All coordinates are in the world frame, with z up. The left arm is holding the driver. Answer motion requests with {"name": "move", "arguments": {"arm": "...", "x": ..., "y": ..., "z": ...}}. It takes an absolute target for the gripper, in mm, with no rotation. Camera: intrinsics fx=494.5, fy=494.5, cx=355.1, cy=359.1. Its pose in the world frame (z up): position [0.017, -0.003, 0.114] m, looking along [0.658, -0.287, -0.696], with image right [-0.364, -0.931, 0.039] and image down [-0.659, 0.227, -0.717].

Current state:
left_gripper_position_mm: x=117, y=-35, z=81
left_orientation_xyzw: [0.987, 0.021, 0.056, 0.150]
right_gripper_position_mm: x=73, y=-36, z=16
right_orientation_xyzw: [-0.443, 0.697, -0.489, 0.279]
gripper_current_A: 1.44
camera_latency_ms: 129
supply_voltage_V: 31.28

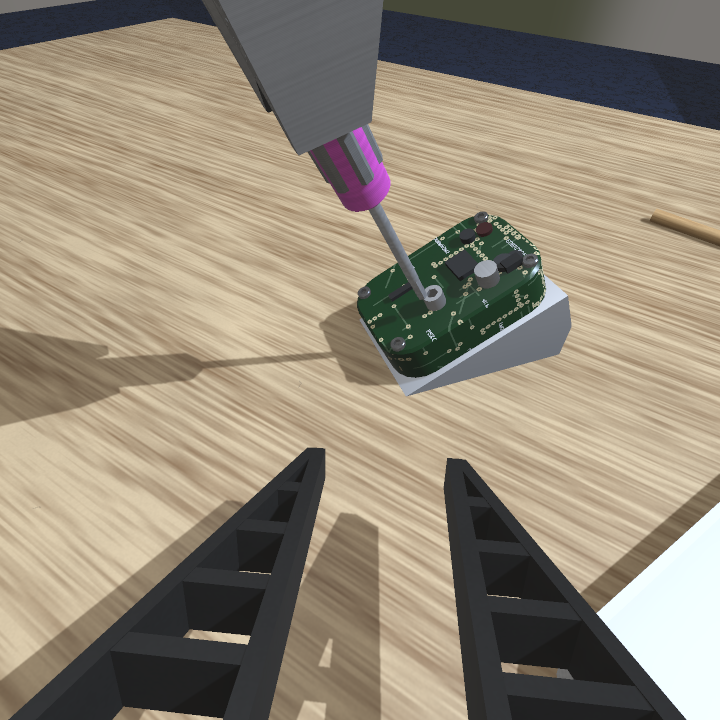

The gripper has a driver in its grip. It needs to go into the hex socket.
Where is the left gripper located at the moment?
x=117, y=-35, z=81

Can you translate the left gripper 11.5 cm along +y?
{"name": "move", "arguments": {"arm": "left", "x": 117, "y": 80, "z": 81}}

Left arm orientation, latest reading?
[0.987, 0.021, 0.056, 0.150]
